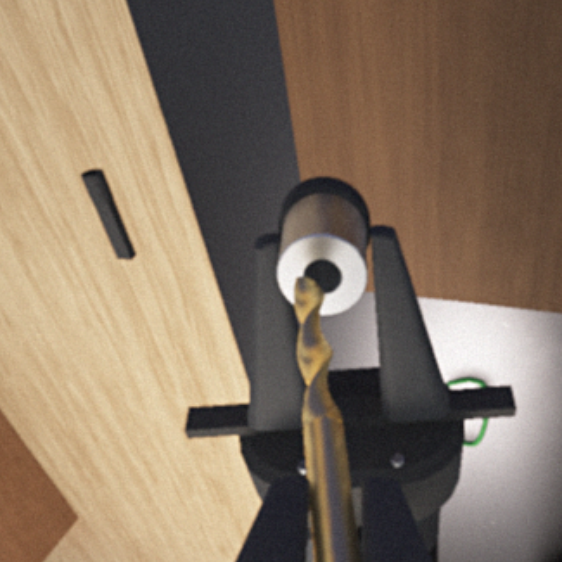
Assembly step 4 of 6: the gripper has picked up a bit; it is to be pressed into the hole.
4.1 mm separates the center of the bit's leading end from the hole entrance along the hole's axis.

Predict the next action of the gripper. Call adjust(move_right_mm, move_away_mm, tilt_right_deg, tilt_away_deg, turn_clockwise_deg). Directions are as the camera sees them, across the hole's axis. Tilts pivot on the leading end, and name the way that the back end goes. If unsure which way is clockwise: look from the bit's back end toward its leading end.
adjust(3.4, -0.2, -6, -3, 0)
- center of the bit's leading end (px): x=308, y=285
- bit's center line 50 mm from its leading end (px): x=324, y=440
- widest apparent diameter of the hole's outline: 39 px
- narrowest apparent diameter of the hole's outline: 34 px
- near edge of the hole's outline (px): x=323, y=259
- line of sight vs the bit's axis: 36°
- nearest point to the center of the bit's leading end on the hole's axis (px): x=322, y=286
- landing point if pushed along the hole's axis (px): x=309, y=276
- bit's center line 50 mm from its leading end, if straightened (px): x=297, y=429
